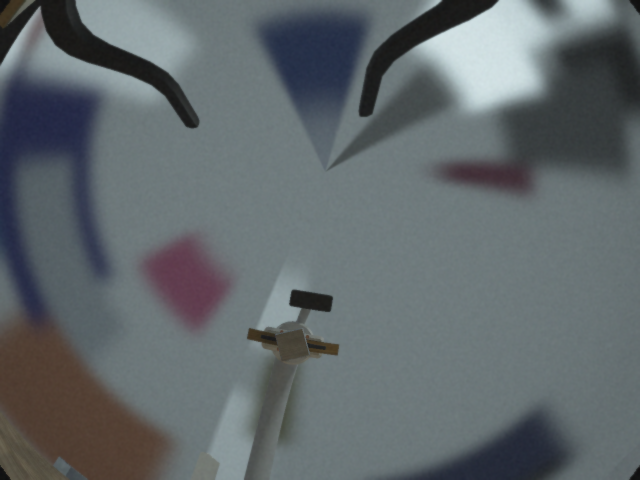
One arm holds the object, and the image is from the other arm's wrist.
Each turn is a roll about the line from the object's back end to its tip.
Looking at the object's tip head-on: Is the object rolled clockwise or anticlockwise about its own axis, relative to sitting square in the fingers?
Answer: Anticlockwise

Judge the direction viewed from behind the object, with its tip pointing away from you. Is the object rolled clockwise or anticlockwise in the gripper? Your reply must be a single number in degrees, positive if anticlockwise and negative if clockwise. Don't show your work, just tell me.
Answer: -24

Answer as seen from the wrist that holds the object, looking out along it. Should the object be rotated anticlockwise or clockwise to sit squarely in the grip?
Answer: Anticlockwise

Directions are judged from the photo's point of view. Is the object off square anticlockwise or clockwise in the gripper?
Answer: Anticlockwise
